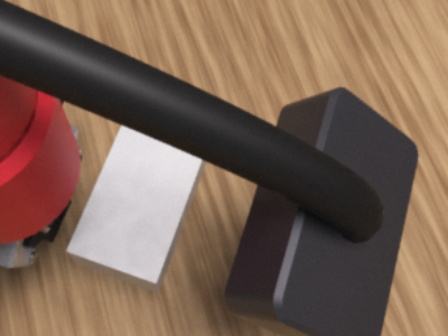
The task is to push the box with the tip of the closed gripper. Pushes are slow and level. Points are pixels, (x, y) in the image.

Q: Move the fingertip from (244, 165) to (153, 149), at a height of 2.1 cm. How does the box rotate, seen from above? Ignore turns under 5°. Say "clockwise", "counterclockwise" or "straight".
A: counterclockwise
